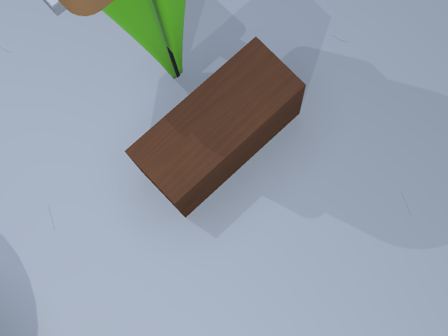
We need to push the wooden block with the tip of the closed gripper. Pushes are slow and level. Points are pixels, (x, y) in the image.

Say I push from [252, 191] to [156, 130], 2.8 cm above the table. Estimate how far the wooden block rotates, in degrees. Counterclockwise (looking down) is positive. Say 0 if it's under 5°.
-42
